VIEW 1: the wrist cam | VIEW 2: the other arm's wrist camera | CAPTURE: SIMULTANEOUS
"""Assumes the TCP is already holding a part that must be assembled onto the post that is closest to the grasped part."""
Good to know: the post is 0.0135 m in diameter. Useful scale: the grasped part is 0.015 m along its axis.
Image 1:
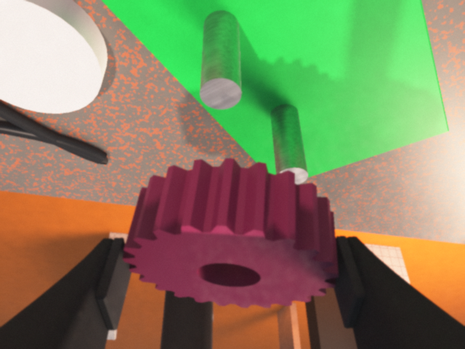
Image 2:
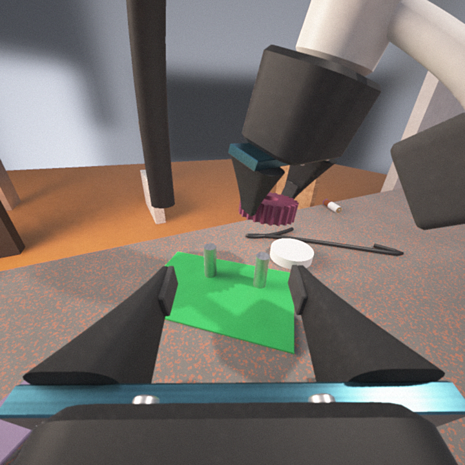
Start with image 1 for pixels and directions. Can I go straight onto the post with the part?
No. Swing the part's back end 6° right, pivoting on its leading end. Shift the part 4 mm left and 1 mm away from the camera. Then push it straight on.
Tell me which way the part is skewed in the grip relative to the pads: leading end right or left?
Right
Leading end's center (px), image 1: (234, 217)
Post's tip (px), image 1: (220, 94)
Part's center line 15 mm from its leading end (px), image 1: (228, 275)
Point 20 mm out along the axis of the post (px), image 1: (220, 142)
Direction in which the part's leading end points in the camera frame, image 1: [0.10, -0.81, 0.58]
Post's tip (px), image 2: (262, 255)
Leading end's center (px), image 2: (266, 214)
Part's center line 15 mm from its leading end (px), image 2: (269, 198)
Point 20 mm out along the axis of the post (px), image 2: (265, 238)
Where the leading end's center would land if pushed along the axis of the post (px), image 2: (260, 257)
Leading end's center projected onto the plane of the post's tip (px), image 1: (232, 93)
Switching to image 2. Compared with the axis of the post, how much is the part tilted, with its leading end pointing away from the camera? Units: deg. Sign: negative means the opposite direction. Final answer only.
-4
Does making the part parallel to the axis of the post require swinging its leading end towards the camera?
No
